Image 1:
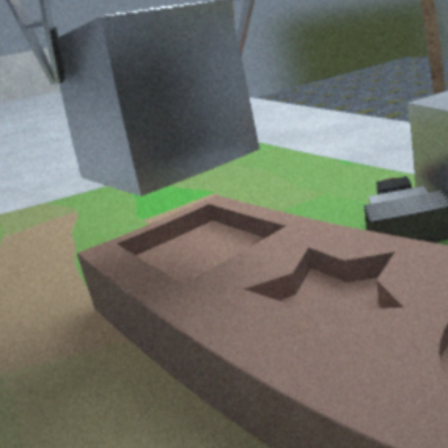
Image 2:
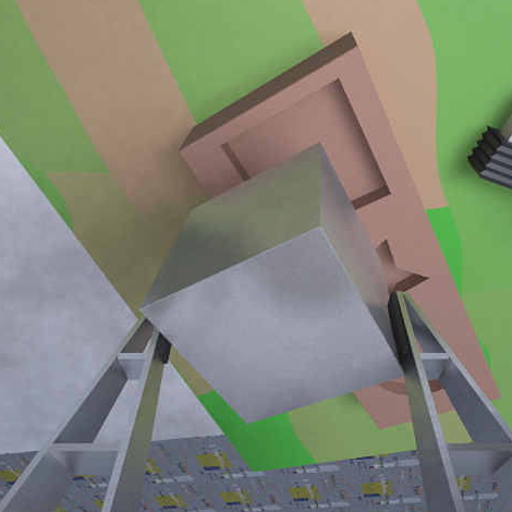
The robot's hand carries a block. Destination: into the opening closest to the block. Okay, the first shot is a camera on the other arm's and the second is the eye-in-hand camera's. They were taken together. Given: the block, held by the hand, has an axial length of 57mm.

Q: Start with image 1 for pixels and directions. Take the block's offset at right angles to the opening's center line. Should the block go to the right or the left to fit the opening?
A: It should go to the right.

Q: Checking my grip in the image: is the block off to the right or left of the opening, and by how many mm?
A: Left, 6.5 mm

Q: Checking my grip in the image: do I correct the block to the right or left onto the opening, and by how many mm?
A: Right, 6.5 mm

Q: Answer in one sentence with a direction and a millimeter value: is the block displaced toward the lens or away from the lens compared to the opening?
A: It is displaced 9.6 mm toward the lens.

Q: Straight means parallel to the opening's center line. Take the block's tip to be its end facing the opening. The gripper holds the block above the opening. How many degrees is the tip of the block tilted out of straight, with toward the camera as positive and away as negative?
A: +3°
